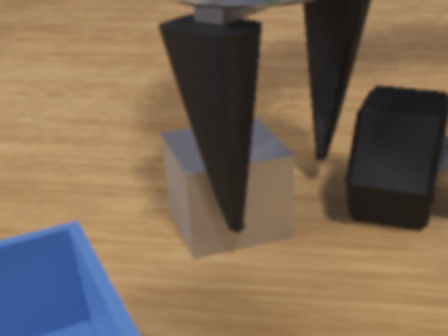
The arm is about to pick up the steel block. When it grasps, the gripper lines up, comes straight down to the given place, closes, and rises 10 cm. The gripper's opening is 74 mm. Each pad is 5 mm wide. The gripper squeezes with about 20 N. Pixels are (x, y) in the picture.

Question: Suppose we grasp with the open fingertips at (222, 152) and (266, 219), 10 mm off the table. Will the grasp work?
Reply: No.
